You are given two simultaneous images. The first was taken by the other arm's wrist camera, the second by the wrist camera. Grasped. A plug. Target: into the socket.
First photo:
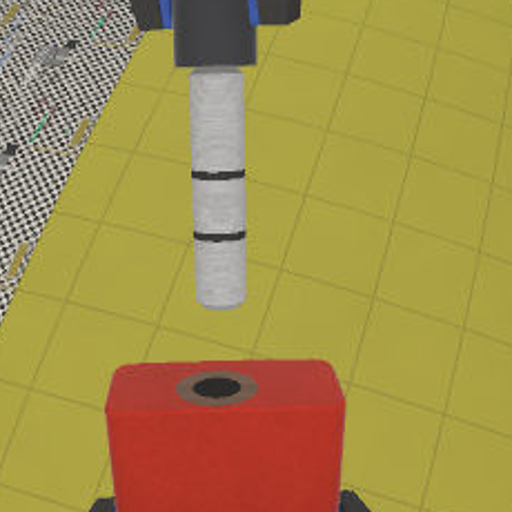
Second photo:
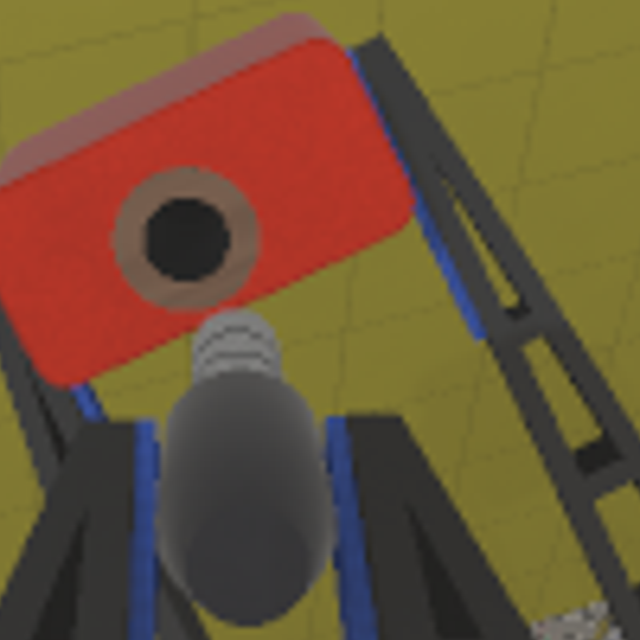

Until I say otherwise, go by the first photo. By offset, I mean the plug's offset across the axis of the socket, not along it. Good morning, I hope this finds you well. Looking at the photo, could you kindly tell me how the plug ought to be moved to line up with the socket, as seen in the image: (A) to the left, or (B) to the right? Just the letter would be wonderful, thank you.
A
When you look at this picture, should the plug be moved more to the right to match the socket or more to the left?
left
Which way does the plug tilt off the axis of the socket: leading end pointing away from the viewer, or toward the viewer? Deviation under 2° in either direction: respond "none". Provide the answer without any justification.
none
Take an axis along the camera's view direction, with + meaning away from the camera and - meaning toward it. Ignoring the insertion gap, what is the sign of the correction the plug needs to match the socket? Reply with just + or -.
+
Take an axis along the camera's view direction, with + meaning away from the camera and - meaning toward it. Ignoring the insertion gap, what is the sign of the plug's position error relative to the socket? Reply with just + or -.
-
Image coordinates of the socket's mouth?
(216, 387)
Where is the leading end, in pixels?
(221, 305)
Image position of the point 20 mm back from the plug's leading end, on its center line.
(217, 148)
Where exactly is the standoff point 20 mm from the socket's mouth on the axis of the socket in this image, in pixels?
(213, 251)
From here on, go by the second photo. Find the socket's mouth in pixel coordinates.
(186, 239)
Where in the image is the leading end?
(235, 349)
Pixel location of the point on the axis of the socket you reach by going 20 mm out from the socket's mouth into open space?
(186, 285)
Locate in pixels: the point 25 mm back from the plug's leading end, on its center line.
(240, 427)
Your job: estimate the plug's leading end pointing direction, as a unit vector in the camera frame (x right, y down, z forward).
[-0.02, -0.24, 0.97]
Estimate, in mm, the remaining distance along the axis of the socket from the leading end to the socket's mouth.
15 mm
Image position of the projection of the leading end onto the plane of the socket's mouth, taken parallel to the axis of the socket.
(231, 310)
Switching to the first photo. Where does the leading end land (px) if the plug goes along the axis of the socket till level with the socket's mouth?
(223, 408)
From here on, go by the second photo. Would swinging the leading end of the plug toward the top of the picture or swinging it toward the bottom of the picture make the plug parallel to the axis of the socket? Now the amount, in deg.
1° up
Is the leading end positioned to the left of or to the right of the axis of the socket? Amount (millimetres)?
4 mm right
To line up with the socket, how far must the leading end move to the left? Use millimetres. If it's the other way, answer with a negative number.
+4
